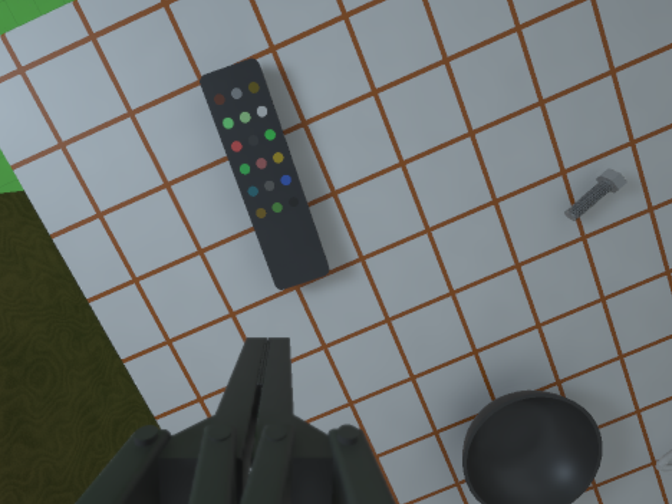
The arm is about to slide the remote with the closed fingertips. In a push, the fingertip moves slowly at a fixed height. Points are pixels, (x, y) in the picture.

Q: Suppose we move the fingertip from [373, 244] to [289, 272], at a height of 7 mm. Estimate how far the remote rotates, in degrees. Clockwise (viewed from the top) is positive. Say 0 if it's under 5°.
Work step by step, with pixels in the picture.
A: In the picture, it goes mostly left.
The center of mass is at [268, 179].
The push's line passes below the center of mass.
Pushing left, below the center of mass, turns it clockwise.
Answer: 20
